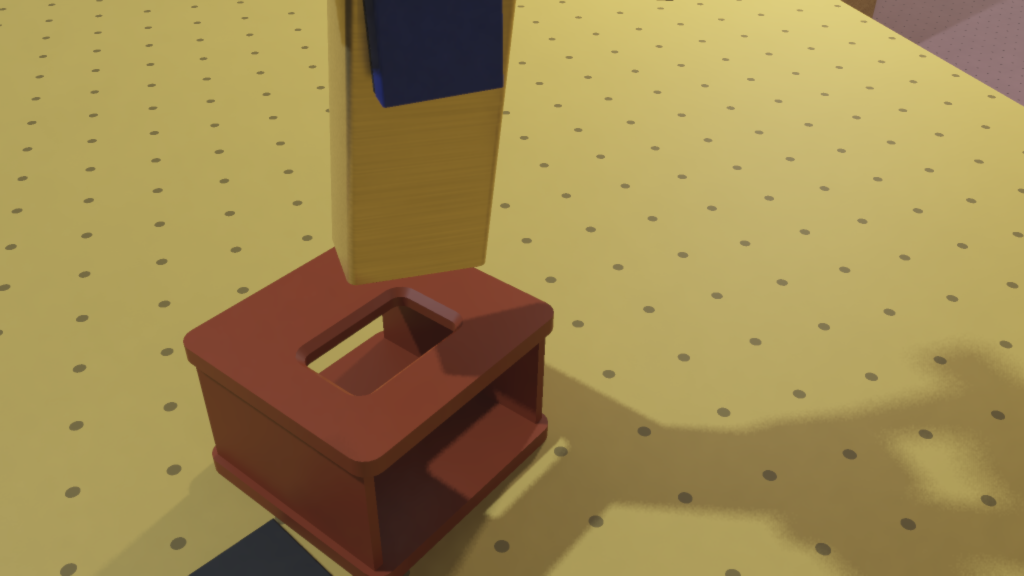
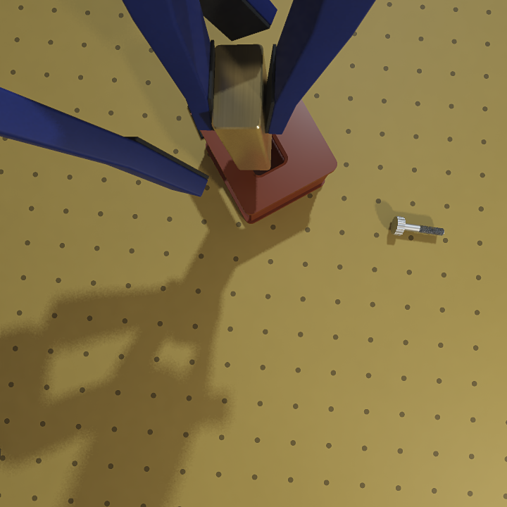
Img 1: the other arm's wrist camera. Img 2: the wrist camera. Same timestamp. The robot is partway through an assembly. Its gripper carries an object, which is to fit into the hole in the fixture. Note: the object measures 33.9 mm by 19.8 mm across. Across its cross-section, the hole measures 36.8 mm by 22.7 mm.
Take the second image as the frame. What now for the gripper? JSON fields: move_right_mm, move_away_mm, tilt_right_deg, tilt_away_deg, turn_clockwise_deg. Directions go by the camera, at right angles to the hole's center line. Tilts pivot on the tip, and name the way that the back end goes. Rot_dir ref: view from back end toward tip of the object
{"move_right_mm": 2.4, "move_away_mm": 8.0, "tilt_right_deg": 6, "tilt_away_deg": 4, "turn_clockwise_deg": -31}
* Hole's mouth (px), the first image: [381, 337]
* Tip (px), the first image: [408, 251]
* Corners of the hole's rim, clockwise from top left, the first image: [297, 355], [399, 287], [461, 320], [360, 394]
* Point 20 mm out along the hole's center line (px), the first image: [375, 274]
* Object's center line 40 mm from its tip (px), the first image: [415, 107]
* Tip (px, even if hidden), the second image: [254, 141]
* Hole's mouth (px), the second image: [258, 144]
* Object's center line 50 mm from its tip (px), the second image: [244, 109]
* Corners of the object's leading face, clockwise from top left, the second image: [240, 114], [271, 114], [269, 169], [238, 169]
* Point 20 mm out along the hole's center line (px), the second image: [259, 133]
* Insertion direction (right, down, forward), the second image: [-0.01, 0.06, 1.00]
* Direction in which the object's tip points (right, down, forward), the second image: [0.10, 0.01, 1.00]
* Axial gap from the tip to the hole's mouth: 26.7 mm
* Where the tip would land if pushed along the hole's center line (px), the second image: [254, 156]
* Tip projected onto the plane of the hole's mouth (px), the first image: [413, 336]
